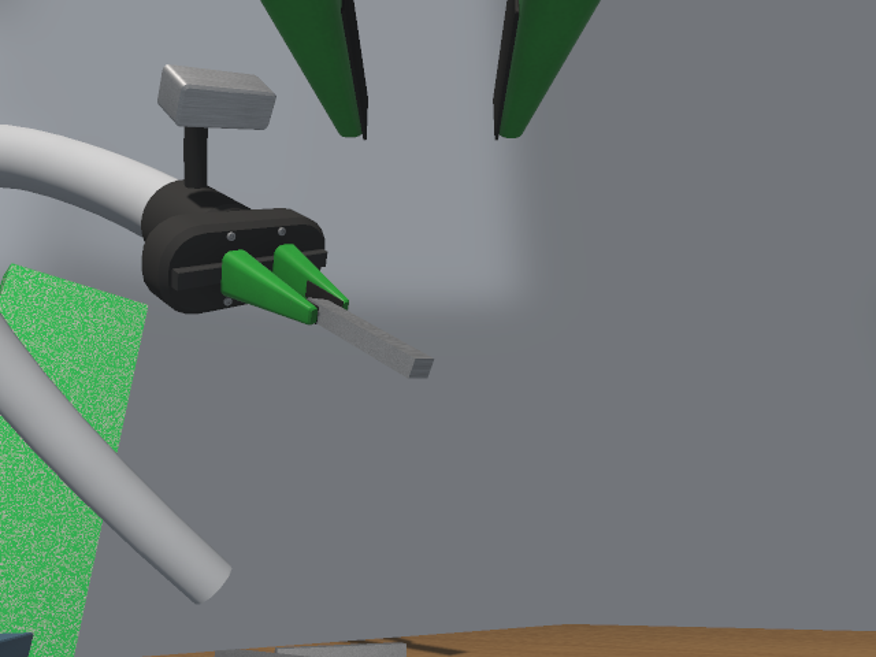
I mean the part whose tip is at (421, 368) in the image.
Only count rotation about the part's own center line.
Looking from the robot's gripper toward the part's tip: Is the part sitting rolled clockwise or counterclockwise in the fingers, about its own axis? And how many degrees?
counterclockwise, 15 deg
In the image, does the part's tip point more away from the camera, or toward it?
toward
